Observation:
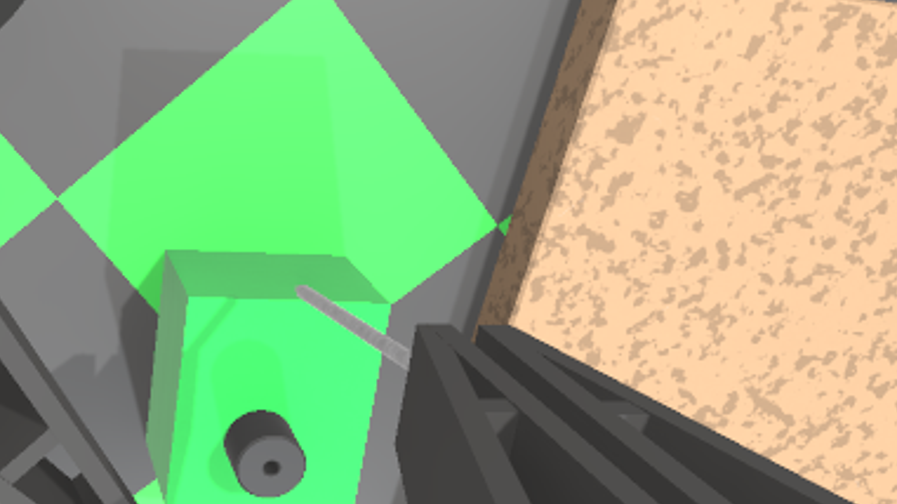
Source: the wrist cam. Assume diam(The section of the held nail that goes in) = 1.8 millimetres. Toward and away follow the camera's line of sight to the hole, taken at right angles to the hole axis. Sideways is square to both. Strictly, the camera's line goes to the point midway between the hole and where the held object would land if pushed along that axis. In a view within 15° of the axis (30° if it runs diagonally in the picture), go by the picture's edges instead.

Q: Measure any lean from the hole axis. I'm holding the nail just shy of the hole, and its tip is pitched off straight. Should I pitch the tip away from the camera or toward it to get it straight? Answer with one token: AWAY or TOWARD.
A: TOWARD

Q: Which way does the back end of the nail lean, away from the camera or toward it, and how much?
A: Toward the camera, 4 degrees.

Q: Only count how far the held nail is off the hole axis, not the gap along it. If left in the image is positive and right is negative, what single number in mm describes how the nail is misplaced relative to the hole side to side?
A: -15.6 mm

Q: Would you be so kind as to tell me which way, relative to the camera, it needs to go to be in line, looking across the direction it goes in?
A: Away from the camera

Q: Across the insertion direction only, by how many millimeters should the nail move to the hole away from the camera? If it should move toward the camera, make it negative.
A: +26.6 mm

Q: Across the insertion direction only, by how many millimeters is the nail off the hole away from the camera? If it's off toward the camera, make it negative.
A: -26.6 mm

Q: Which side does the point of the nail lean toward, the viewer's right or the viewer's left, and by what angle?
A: The viewer's left, 7°

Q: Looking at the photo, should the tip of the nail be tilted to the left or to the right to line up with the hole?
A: To the right.
